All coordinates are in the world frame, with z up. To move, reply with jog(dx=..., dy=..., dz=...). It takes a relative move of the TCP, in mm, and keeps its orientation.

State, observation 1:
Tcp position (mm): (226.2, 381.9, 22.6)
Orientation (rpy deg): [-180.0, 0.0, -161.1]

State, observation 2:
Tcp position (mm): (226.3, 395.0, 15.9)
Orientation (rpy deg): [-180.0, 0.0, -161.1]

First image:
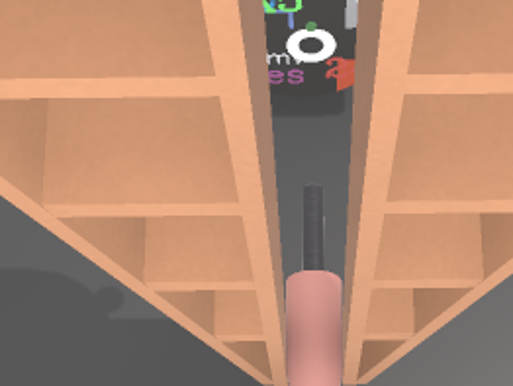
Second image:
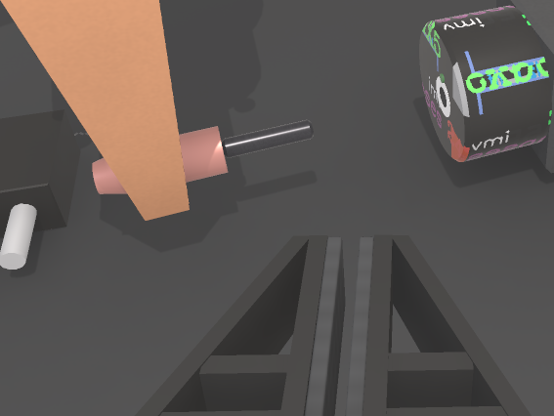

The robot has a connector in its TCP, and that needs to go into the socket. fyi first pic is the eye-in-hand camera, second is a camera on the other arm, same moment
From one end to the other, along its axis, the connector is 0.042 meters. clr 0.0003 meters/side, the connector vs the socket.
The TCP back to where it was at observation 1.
jog(dx=-0.1, dy=-13.1, dz=6.7)
